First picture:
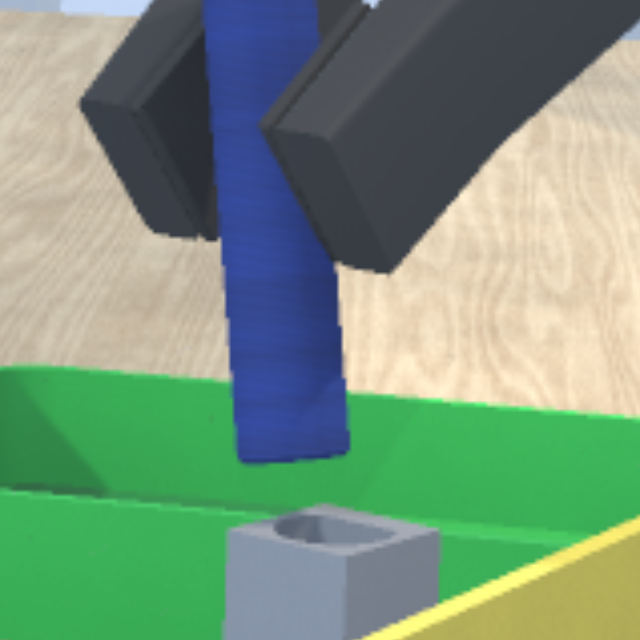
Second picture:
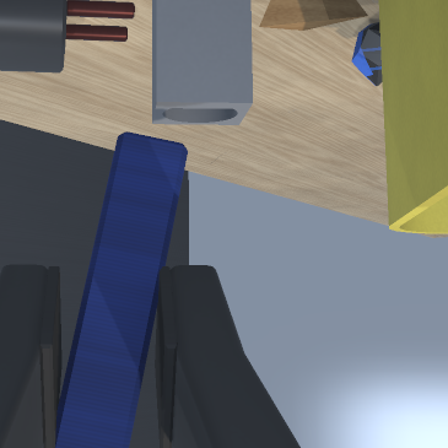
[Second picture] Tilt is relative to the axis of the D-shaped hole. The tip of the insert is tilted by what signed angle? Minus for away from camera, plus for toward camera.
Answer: -5°

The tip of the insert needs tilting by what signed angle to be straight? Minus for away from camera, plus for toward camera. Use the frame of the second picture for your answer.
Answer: +5°

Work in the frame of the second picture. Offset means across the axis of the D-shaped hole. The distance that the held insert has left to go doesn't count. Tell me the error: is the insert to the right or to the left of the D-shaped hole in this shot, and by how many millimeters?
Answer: To the left, 7.8 millimeters

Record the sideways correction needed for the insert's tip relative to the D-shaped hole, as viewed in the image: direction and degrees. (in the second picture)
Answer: Left, 11°

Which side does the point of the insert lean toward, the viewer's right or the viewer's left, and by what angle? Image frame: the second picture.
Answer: The viewer's right, 11°

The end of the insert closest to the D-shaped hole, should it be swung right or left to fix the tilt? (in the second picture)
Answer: It should be swung left.

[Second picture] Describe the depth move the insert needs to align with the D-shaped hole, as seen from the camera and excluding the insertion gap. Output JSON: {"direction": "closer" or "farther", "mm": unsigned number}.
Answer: {"direction": "farther", "mm": 3.5}

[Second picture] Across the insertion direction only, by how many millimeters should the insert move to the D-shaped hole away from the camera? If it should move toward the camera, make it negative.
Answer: +3.5 mm
